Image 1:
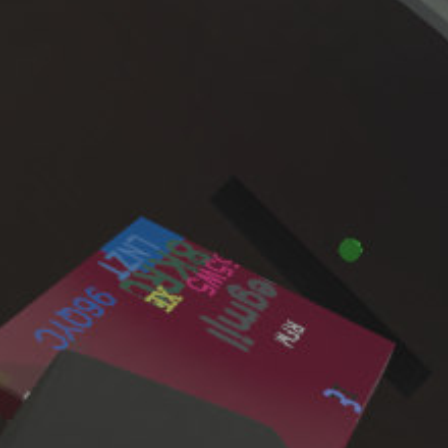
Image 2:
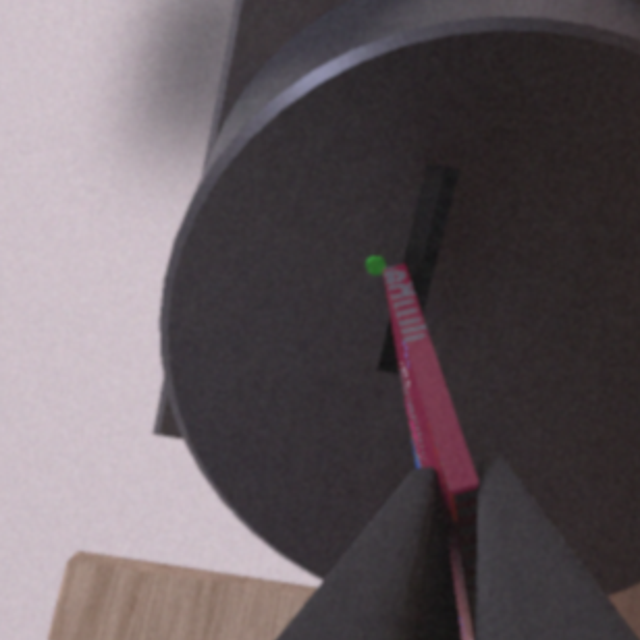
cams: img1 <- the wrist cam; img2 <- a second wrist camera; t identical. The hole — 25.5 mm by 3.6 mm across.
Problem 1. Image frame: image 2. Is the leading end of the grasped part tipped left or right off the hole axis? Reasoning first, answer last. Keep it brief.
Leading end at [411, 370]
20 mm back along its center line: [451, 507]
If it were straight, that would be at [413, 502]
The difference has a component of 38.9 px right
At about 12.12 px/mm, that's 38.9 / 12.12 = 3.2 mm
Its rear end leans asin(3.2 / 20) = 9° that way, so its leading end points left
=> Left

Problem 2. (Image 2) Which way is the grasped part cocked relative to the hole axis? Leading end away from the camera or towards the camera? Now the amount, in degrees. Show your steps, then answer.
If it were straight, the grasped part would be seen about 32° from end-on
It's seen about 35° from end-on
Its rear end leans 35 - 32 = 3° away from the camera, so its leading end points towards the camera
=> Towards, 3°

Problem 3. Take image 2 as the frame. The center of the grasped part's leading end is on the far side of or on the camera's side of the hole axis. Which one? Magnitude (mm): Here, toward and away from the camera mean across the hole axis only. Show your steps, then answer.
Image 2: leading end at [411, 370], hole at [417, 272]
Image 1: leading end at [260, 288], hole at [317, 284]
Let g be the gap along the axis, d the offset away from image 2's camera, and s the offset to the right in image 2
s ≈ -0.9 mm
In image 2 it looks 9.5 mm out along the axis: 0.46 g + 0.89 d + 0.01 s = 9.5
In image 1 it looks -3.9 mm across the axis (right is positive): -1.0 d + 0.05 s = -3.9
Solving: g = 13.2 mm, d = 3.9 mm
=> Far side, 3.9 mm

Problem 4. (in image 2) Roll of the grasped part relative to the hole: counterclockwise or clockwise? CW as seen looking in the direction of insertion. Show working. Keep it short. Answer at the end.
Across its leading end, its midline runs from [400, 372] to [421, 367]
Matched to the hole, that would run from [400, 369] to [421, 371]
So it's rolled about 21° counterclockwise
=> Counterclockwise
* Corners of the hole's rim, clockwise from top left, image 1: [232, 173], [433, 372], [407, 400], [208, 200]
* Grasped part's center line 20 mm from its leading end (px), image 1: [177, 385]
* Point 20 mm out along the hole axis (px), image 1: [281, 343]
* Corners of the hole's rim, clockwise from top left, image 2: [427, 163], [460, 169], [408, 375], [376, 370]
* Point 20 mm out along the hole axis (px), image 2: [420, 372]
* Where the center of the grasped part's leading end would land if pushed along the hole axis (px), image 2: [410, 304]
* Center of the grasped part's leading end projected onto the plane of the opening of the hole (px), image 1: [287, 254]

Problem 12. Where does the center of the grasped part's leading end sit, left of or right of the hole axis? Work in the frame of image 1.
Left

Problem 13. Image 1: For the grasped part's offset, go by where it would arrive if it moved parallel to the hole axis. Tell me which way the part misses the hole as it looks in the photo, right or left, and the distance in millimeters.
Left, 2.9 millimeters
